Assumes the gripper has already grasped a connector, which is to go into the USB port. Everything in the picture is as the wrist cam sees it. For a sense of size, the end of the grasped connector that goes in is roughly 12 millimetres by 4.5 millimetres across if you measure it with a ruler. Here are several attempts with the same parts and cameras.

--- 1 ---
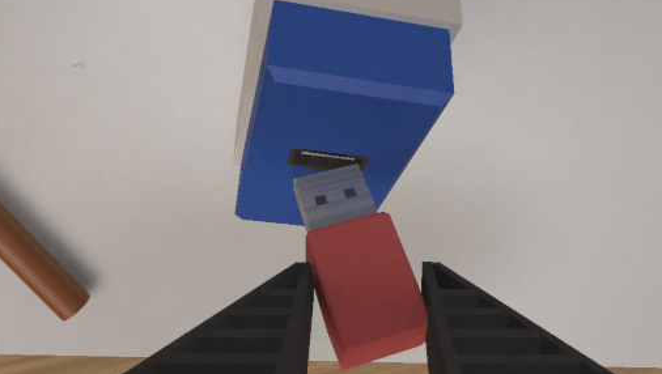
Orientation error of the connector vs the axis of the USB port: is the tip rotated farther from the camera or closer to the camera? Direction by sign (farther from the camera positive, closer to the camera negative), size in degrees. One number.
6
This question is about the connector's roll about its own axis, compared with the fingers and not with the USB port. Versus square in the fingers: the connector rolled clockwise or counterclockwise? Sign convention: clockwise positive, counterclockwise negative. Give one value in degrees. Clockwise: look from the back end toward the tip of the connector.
5
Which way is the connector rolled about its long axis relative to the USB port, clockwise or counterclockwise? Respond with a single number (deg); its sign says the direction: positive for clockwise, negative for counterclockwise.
-9
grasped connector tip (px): (325, 176)
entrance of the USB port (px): (327, 161)
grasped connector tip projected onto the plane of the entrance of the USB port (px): (326, 164)
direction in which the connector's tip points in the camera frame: [-0.31, -0.75, 0.59]

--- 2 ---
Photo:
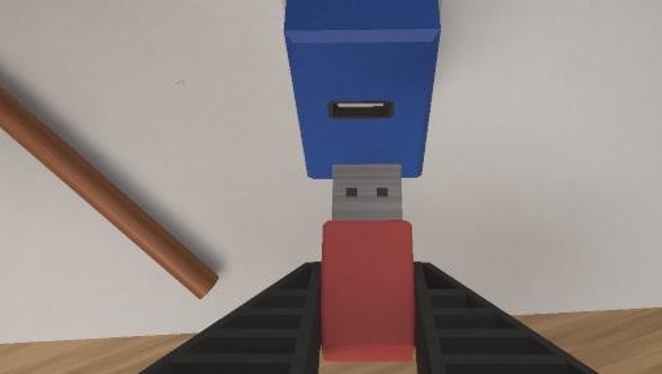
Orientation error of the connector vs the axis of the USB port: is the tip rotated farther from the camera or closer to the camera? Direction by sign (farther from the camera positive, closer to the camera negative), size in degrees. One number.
0
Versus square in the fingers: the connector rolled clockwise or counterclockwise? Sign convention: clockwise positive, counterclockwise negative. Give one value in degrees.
0
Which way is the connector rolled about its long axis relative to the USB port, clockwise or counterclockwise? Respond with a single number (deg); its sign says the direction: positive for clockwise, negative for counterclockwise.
0
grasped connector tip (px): (367, 169)
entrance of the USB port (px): (360, 110)
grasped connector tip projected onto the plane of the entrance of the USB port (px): (365, 72)
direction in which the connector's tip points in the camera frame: [0.00, -0.82, 0.57]
